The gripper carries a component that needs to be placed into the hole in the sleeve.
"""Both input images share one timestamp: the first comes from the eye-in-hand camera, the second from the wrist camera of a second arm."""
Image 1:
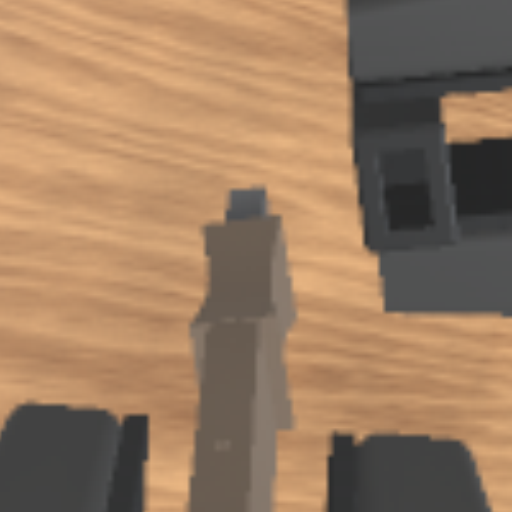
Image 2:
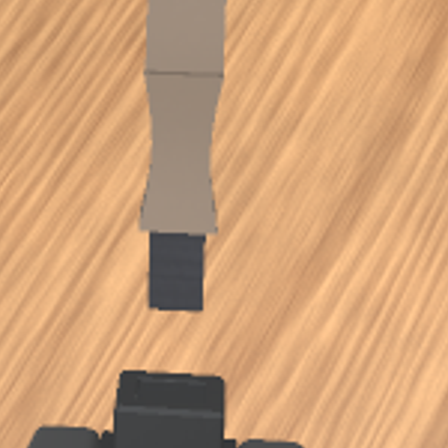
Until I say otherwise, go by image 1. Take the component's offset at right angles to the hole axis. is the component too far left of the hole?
yes
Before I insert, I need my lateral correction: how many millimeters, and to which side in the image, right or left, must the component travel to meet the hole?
11.8 mm, right
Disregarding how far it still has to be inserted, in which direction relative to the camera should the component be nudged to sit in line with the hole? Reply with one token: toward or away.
toward
